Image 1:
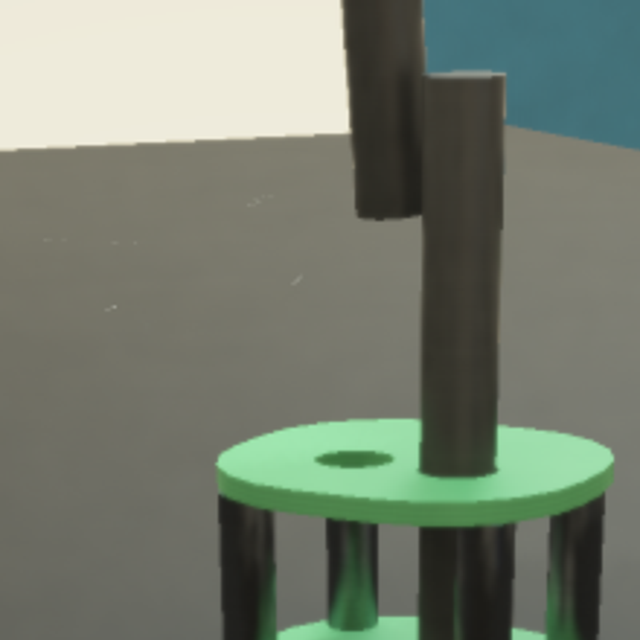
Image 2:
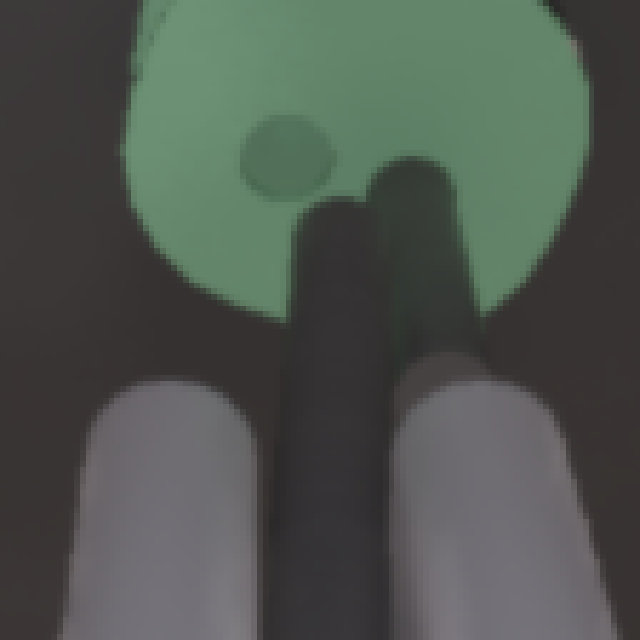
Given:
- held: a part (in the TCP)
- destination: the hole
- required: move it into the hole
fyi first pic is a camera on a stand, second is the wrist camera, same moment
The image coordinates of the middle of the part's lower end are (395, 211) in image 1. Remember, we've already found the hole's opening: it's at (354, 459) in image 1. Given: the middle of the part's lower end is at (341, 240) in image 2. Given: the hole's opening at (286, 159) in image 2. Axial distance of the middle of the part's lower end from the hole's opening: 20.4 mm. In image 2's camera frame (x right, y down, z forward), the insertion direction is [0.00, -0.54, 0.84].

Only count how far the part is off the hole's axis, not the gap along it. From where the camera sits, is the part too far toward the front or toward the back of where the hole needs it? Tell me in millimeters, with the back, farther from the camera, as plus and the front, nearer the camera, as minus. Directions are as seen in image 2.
-2.3 mm
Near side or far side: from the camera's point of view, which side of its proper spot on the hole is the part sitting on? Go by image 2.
Near side
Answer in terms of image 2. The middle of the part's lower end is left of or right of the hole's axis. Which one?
right
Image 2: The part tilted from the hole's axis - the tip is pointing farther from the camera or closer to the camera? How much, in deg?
closer, 4.4°
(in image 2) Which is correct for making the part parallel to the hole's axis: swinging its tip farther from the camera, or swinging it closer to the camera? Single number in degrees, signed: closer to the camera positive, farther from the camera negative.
-4.4
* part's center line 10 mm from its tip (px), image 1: (387, 85)
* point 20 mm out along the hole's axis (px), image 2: (293, 273)
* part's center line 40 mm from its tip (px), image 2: (326, 625)
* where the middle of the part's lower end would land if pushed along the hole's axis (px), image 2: (329, 126)
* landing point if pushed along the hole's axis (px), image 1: (394, 453)
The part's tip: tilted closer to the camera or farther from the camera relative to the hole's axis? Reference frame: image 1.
farther
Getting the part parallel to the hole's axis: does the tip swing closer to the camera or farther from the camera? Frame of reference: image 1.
closer
